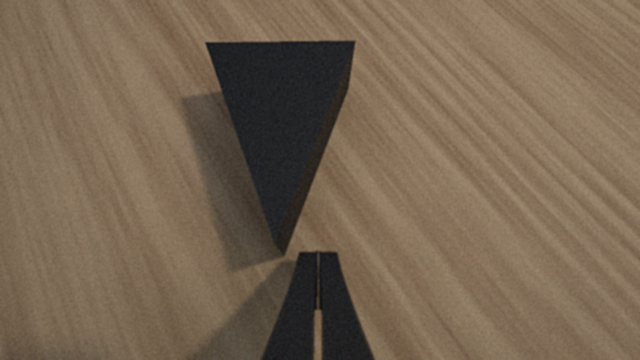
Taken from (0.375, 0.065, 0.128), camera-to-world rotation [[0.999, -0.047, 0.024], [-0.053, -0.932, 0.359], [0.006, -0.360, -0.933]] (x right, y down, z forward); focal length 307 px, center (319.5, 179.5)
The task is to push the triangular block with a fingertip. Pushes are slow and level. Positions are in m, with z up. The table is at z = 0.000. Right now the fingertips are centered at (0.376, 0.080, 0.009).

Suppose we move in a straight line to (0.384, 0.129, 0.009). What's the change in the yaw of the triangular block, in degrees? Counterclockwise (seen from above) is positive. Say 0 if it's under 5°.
0
